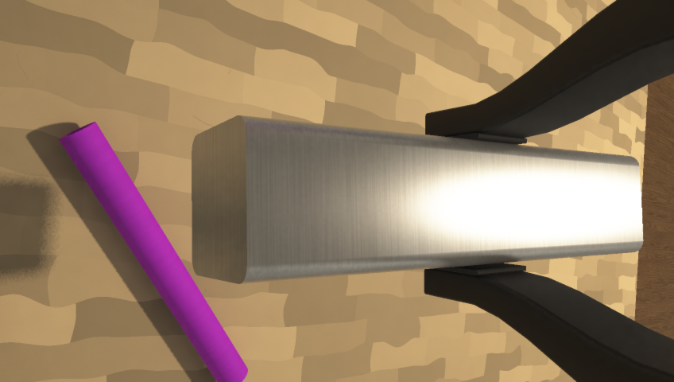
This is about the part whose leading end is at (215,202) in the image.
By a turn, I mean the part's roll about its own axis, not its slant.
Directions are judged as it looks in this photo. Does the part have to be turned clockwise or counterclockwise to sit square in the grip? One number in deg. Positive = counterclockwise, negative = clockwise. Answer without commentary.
-3
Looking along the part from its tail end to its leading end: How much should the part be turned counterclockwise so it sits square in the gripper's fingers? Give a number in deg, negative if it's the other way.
3
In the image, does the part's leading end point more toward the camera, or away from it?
toward
